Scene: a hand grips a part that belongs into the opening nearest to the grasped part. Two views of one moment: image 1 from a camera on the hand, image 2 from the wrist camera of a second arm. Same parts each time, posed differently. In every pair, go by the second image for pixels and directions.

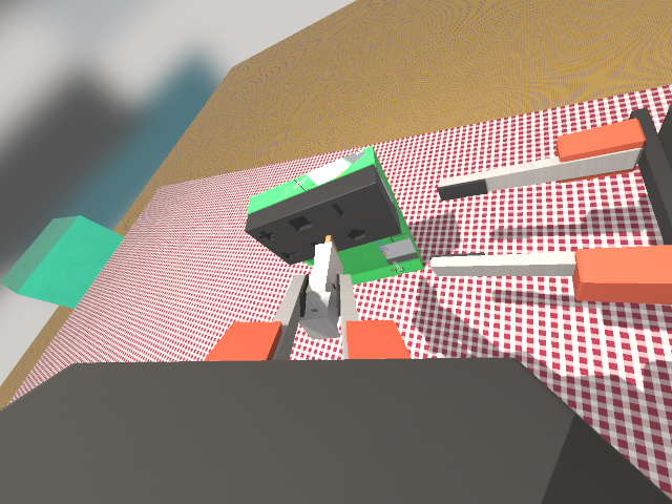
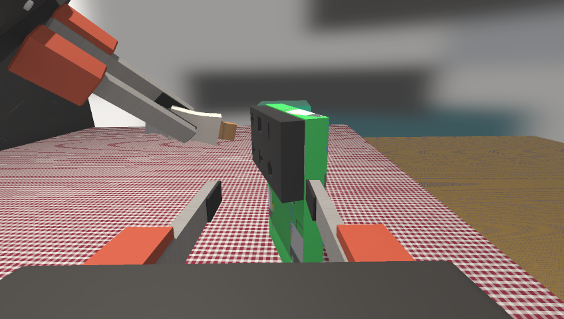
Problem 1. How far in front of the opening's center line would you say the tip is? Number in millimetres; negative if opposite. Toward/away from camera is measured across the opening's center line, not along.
-5.7
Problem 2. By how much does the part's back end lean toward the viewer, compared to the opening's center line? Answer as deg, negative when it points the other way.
3
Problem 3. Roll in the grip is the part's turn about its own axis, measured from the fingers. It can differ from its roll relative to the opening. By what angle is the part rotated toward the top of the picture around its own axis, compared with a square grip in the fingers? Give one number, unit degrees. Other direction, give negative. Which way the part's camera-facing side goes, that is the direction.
18
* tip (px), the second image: (235, 132)

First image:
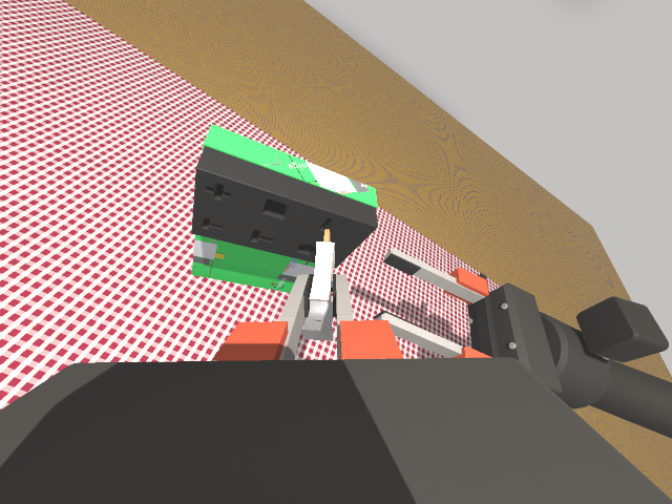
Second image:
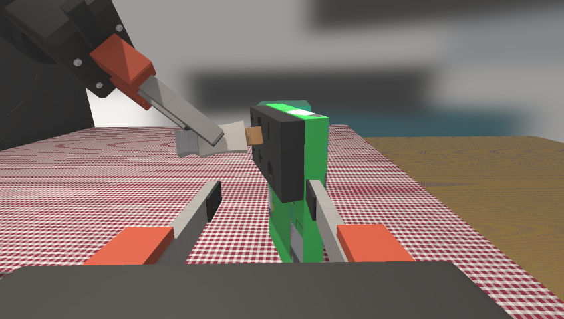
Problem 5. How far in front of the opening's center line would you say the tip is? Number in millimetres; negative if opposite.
2.2
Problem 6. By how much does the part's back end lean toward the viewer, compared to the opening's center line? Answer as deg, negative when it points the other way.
-4
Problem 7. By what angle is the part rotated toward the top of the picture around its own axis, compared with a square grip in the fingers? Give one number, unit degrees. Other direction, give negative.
0
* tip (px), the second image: (261, 135)

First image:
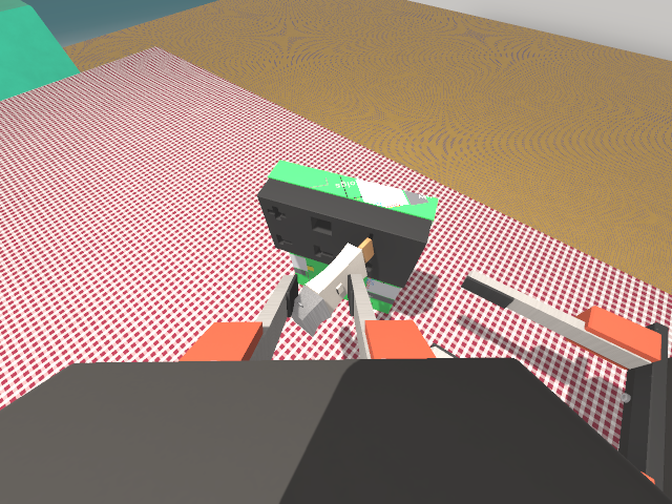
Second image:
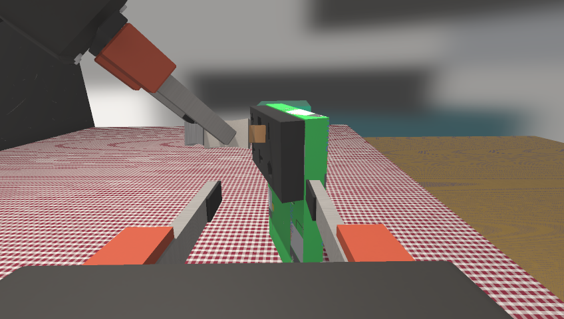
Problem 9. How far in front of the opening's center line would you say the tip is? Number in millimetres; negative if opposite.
1.8
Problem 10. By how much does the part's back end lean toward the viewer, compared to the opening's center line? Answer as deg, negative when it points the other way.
-21
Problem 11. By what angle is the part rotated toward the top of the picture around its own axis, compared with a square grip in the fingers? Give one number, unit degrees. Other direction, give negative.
17
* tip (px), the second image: (265, 133)

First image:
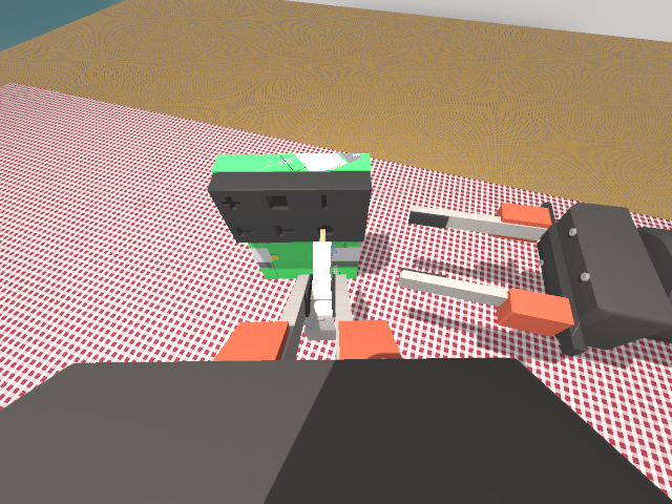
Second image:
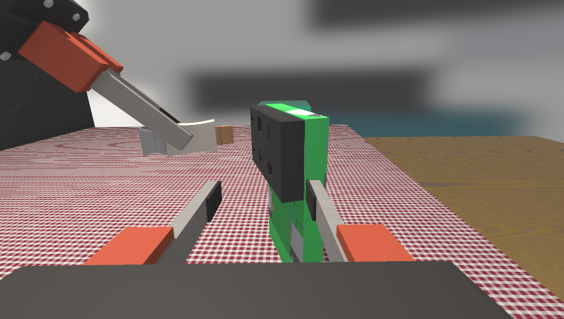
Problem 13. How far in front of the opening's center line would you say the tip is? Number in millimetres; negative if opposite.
0.0
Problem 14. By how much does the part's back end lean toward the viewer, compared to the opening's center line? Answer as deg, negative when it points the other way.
0
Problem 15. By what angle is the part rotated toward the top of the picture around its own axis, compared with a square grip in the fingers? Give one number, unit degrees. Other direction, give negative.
0
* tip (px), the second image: (233, 134)

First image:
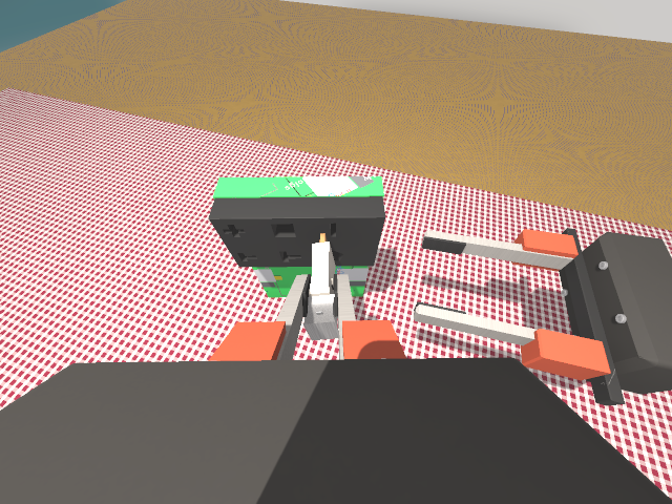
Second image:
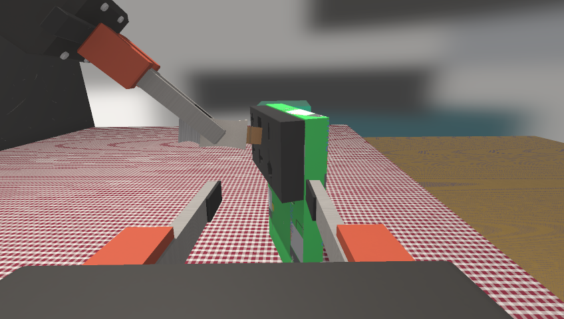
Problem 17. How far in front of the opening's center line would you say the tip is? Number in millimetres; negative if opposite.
-6.8
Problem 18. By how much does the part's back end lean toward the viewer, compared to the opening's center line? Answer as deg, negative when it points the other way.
2
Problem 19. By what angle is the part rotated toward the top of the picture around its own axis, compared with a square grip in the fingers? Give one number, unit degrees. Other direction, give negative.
9
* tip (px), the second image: (261, 136)

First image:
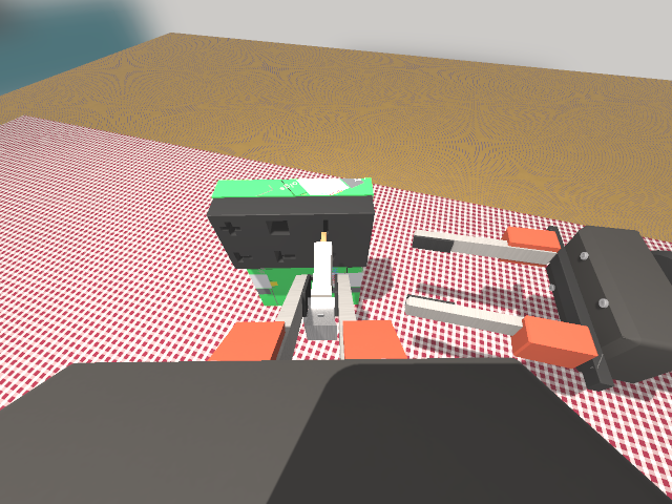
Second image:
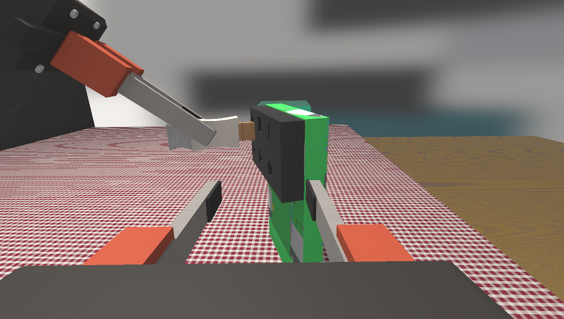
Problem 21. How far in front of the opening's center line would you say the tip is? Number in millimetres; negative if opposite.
-0.5
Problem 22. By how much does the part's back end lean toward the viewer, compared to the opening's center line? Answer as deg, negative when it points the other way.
-1
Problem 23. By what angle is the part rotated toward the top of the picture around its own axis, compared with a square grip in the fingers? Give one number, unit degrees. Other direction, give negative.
0
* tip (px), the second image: (254, 130)
